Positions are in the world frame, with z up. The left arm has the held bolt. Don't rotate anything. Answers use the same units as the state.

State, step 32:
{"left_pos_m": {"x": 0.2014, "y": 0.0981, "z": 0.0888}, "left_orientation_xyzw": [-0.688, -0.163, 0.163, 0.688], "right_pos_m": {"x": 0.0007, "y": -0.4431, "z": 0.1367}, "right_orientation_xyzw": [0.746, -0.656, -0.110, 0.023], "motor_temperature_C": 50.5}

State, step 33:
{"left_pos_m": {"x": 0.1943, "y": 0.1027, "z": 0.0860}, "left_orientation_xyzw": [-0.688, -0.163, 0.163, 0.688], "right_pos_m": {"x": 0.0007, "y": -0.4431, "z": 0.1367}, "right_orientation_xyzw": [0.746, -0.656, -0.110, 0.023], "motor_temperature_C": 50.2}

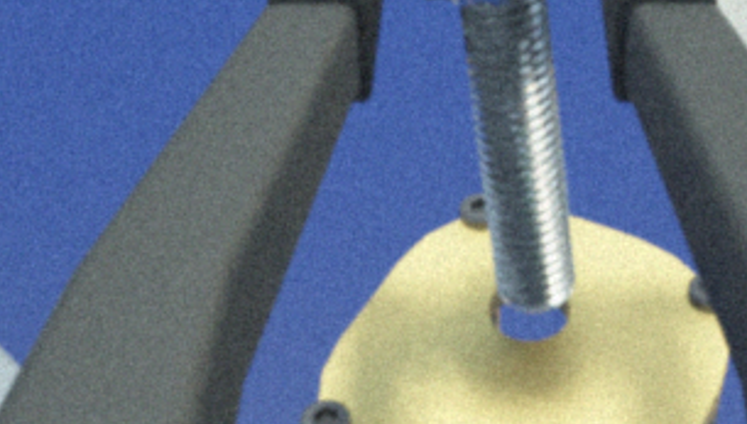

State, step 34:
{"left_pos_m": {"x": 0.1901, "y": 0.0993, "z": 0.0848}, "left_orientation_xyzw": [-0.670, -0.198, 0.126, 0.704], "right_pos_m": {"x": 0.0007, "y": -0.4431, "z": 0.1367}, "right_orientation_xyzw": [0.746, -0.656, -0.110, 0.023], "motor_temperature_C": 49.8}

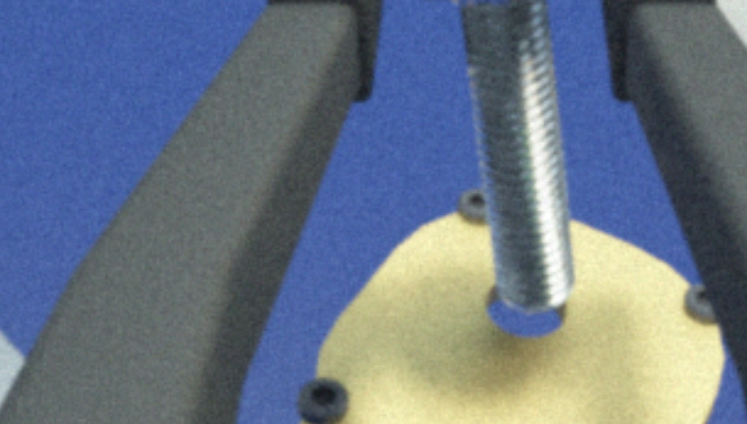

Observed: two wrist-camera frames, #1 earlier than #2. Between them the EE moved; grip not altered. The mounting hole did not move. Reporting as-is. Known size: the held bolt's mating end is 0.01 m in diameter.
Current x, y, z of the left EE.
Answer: {"x": 0.1901, "y": 0.0993, "z": 0.0848}
